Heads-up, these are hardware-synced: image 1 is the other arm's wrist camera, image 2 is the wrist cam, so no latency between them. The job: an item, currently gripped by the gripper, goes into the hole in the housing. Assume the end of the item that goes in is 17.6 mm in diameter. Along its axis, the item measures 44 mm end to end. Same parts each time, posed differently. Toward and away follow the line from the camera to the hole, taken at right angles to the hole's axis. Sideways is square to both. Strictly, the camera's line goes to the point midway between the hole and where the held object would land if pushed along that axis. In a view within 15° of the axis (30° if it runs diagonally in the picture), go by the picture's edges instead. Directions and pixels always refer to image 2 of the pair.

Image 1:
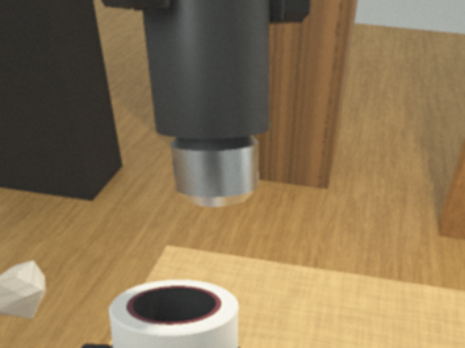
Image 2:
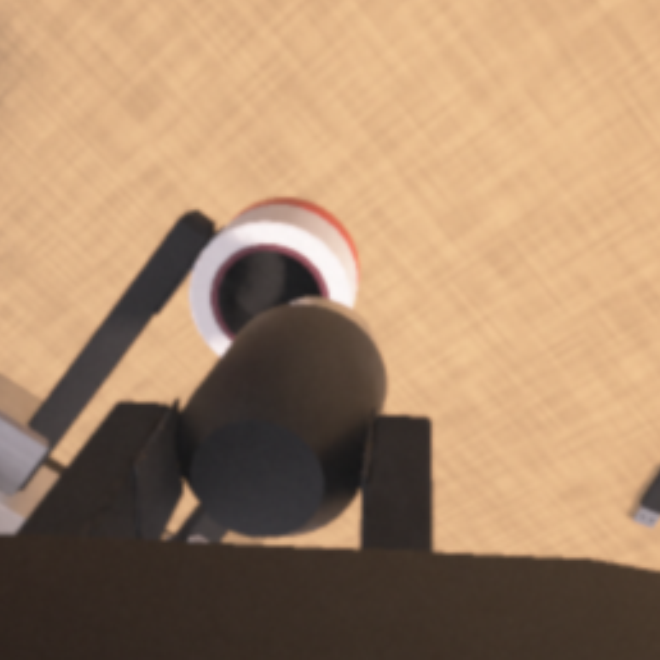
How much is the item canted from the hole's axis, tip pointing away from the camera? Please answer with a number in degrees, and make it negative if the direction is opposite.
-2
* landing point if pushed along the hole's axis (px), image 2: (335, 305)
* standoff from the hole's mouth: 22.1 mm

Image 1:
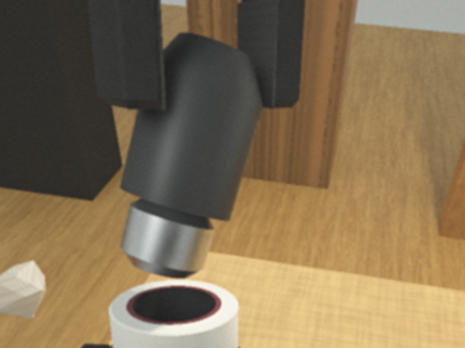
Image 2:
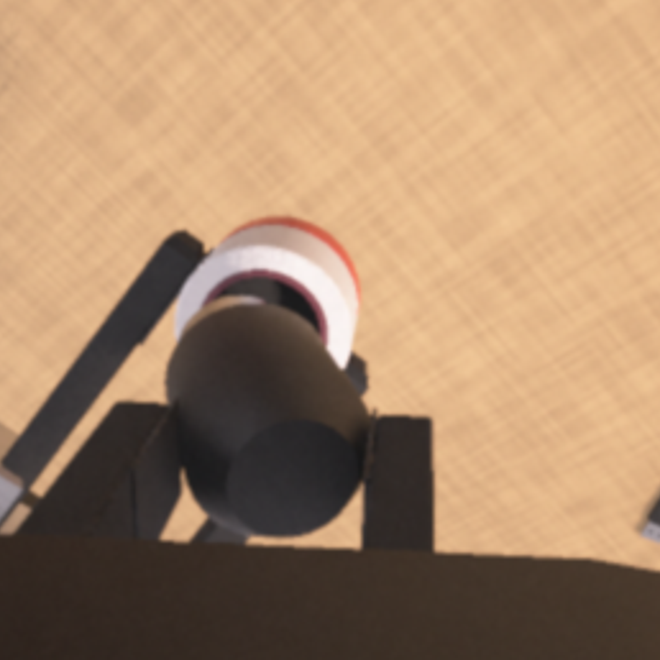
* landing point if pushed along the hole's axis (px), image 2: (244, 329)
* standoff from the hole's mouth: 8.6 mm

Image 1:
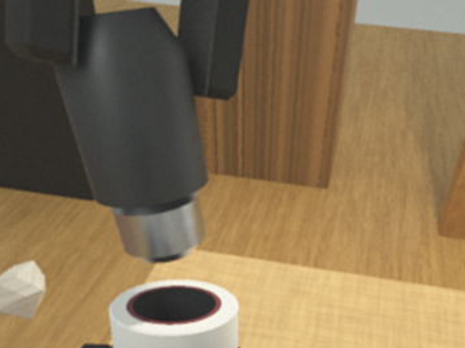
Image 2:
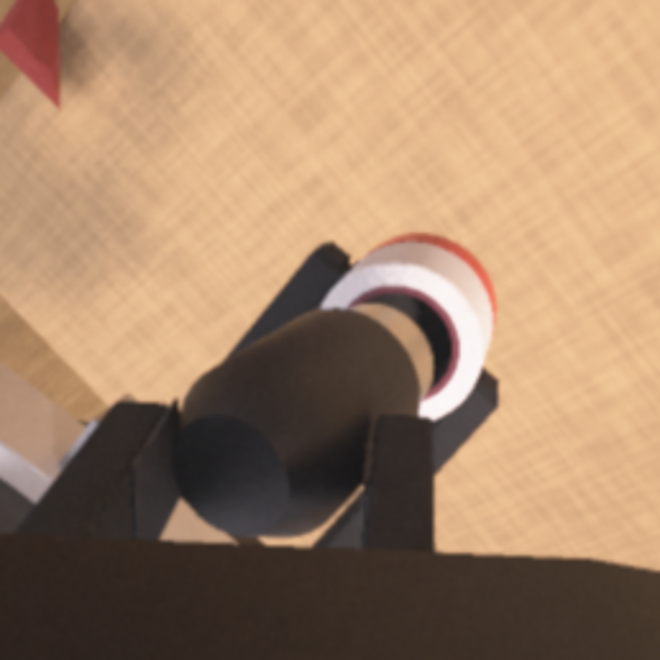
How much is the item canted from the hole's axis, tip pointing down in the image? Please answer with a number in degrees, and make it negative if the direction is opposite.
1
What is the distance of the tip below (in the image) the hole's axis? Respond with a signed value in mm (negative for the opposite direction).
-2.5
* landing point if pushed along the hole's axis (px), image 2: (399, 332)
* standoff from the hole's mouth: 11.6 mm

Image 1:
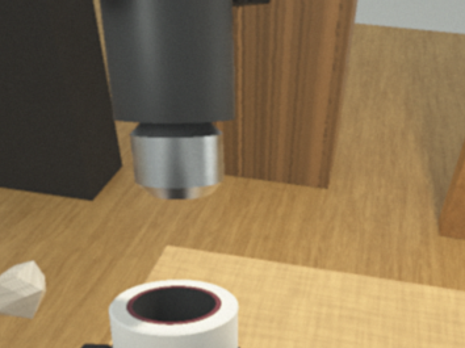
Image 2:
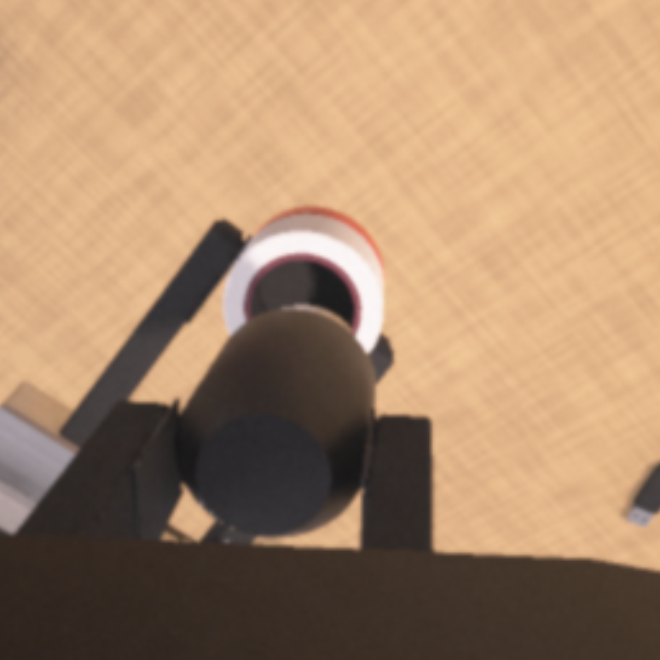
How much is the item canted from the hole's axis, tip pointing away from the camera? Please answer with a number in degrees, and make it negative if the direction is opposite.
2
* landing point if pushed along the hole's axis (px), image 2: (317, 310)
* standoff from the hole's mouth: 24.0 mm

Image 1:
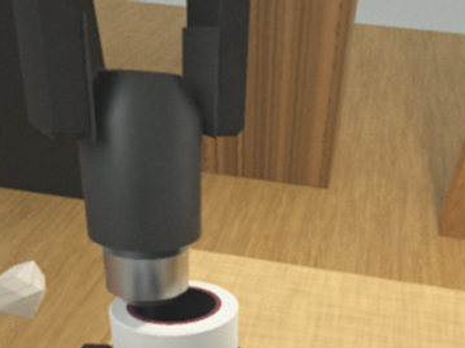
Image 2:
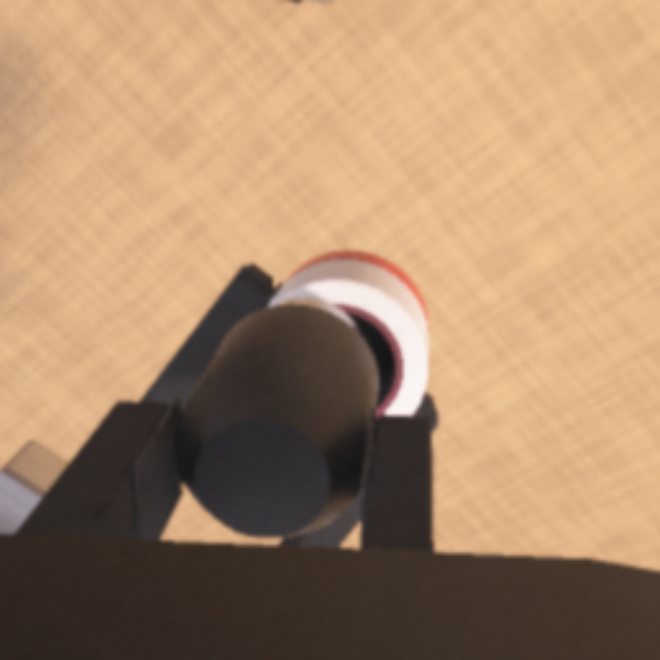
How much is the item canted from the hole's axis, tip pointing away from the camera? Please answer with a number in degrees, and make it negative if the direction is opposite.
-2
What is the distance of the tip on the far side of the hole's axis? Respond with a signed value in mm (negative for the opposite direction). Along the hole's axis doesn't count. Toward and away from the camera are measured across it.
-2.0
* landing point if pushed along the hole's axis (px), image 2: (309, 344)
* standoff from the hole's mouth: 2.0 mm

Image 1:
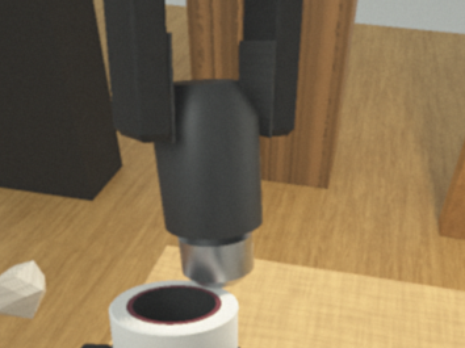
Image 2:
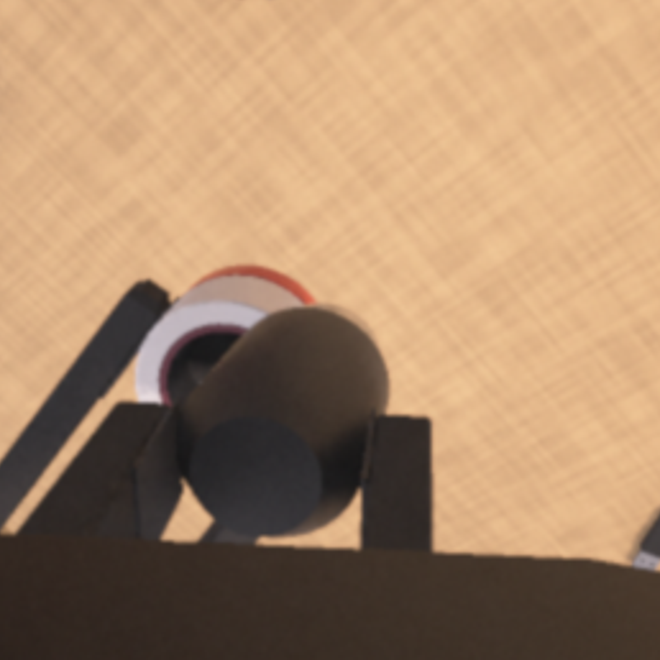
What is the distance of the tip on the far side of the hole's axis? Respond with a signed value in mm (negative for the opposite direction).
-11.7
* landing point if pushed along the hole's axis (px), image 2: (327, 352)
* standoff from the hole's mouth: 0.7 mm
